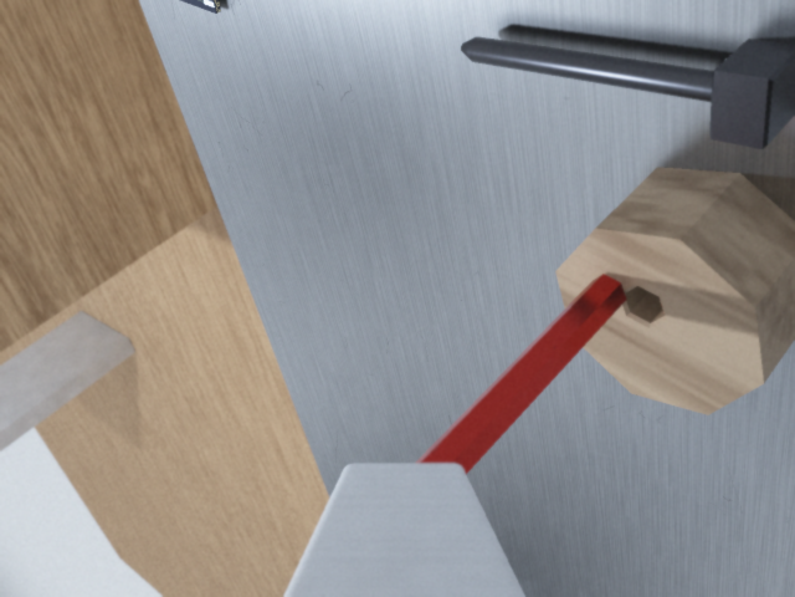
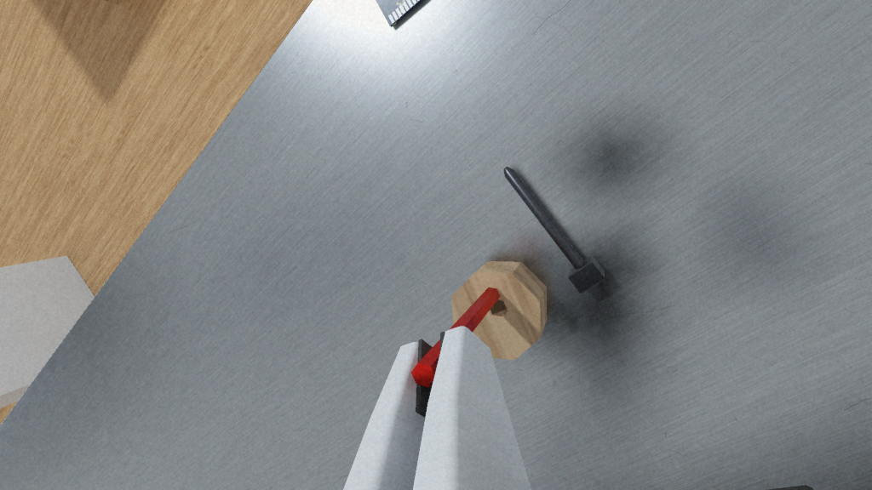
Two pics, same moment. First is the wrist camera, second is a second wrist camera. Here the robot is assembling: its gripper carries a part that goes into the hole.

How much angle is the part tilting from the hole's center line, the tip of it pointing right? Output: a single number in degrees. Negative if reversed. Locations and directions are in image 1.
0.3
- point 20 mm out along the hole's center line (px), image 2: (484, 326)
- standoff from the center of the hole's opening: 0.2 mm
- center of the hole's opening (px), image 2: (497, 308)
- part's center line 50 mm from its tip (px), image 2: (450, 344)
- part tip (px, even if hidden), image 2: (492, 294)
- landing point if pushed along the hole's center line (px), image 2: (492, 294)
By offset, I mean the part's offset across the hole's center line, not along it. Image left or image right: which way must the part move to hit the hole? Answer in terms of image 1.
Image right
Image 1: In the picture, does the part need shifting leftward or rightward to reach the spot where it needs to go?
It needs shifting rightward.
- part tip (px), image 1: (610, 288)
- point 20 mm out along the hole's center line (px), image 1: (577, 380)
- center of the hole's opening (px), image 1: (642, 306)
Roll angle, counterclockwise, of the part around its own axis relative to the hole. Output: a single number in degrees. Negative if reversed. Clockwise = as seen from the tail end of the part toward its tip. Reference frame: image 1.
0.0
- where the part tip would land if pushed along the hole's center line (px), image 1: (611, 288)
